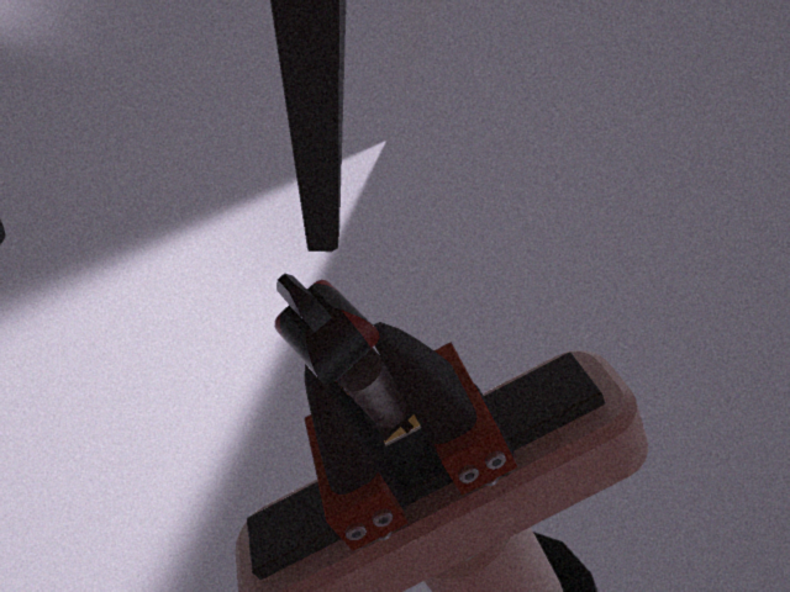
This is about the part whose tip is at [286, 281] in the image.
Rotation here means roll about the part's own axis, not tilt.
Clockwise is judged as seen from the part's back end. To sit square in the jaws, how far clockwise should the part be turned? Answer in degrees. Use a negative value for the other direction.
-18
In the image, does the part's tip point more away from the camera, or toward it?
toward
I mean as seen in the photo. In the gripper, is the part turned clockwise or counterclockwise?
counterclockwise
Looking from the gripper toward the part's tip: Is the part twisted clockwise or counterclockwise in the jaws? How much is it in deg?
clockwise, 18°
